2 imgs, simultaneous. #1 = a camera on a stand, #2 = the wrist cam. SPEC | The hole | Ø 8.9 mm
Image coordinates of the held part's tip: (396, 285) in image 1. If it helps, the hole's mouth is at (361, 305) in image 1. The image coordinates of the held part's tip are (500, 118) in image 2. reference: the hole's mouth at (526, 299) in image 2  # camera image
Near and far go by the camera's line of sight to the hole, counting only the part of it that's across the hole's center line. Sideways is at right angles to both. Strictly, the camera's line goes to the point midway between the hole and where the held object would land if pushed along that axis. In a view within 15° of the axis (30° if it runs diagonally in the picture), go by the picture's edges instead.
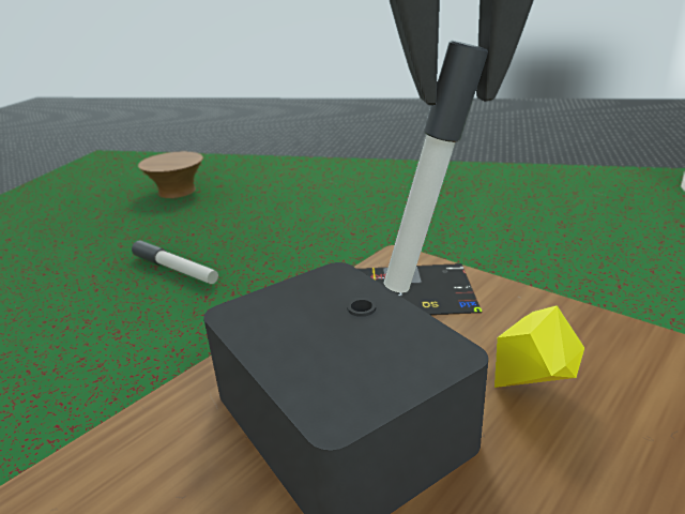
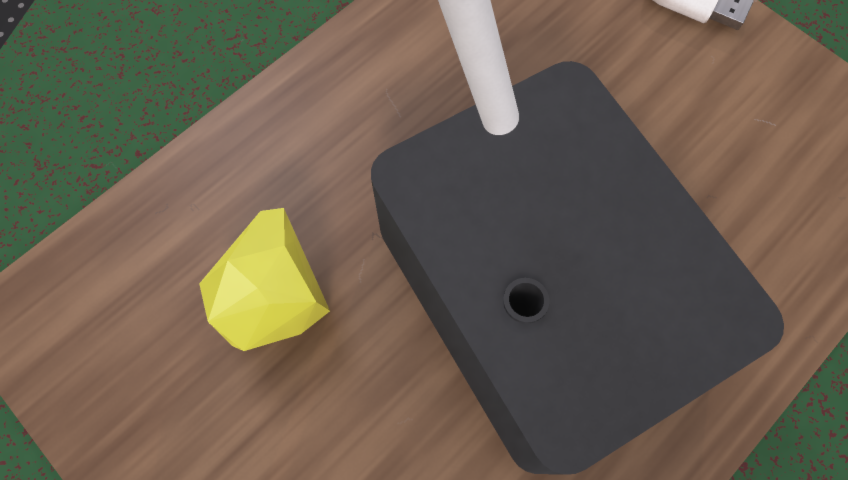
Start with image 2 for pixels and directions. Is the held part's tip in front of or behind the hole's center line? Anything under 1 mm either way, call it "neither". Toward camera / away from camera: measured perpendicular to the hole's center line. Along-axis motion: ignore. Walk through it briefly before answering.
Image 2: tip at (500, 118), hole at (526, 299)
Image 1: tip at (396, 285), hole at (361, 305)
Let g be the gap along the axis, d the offset away from image 2's camera, and s the offset to the right in image 2
s ≈ -20.2 mm
In image 2 it looks 32.6 mm out along the axis: 0.3 g + 0.93 d + 0.2 s = 32.6
In image 1 it looks 6.1 mm out along the axis: 0.84 g - 0.52 d + 0.14 s = 6.1
Solving: g = 29.2 mm, d = 30.0 mm
Answer: Behind
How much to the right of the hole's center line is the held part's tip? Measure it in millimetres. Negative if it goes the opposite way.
-20.2
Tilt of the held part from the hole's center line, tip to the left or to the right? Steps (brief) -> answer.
Tip at (500, 118)
30 mm back along its center line: (475, 37)
If it were straight, that would be at (519, 34)
The difference has a component of 39.8 px to the left
At about 5.35 px/mm, that's 39.8 / 5.35 = 7.4 mm
Its tail end leans asin(7.4 / 30) = 14° that way, so its tip points to the right
Answer: Right
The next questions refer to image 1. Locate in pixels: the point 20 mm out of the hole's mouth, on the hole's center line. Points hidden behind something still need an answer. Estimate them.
(359, 262)
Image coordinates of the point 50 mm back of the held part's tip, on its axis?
(441, 137)
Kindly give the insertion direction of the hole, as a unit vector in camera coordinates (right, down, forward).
[0.05, 0.88, 0.47]
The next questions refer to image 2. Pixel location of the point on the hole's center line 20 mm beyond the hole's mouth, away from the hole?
(540, 277)
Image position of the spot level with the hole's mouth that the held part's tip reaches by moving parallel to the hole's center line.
(488, 174)
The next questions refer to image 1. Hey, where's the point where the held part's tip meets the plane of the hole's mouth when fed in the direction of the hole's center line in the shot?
(396, 357)
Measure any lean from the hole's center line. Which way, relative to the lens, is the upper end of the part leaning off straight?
Away from the lens
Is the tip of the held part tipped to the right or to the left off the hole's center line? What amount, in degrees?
Left, 15°
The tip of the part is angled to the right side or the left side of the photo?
It is angled to the left side.
